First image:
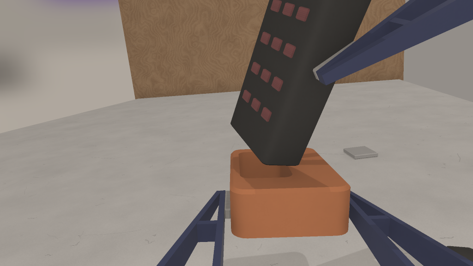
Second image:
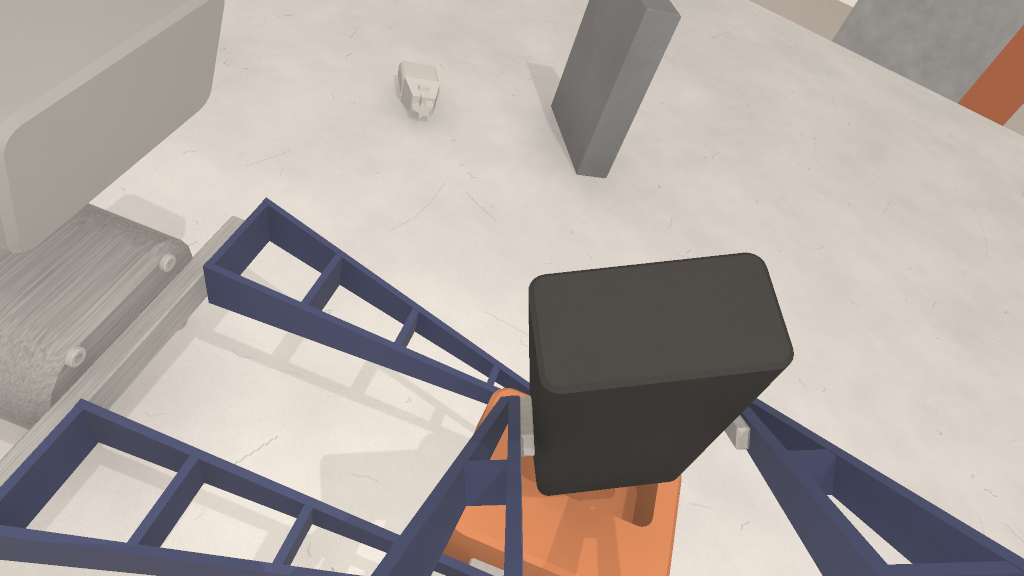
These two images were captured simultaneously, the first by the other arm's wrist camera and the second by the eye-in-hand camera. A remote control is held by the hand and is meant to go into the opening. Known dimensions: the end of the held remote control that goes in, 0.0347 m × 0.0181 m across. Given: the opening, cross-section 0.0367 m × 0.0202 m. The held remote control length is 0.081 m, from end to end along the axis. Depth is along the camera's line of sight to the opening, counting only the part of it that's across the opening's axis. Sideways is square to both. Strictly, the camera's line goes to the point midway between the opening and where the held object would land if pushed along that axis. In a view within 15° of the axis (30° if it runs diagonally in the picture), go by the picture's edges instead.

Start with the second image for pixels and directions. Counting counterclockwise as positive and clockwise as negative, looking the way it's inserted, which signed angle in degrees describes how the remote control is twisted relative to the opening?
25°
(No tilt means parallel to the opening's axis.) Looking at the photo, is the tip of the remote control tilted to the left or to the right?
To the right.
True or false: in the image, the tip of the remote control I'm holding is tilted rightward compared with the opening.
True
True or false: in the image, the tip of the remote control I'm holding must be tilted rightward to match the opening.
False
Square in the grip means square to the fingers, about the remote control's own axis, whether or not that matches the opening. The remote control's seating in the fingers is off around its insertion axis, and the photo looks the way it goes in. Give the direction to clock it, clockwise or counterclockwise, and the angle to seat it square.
clockwise, 5°
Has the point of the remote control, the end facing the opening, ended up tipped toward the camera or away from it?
Away from it
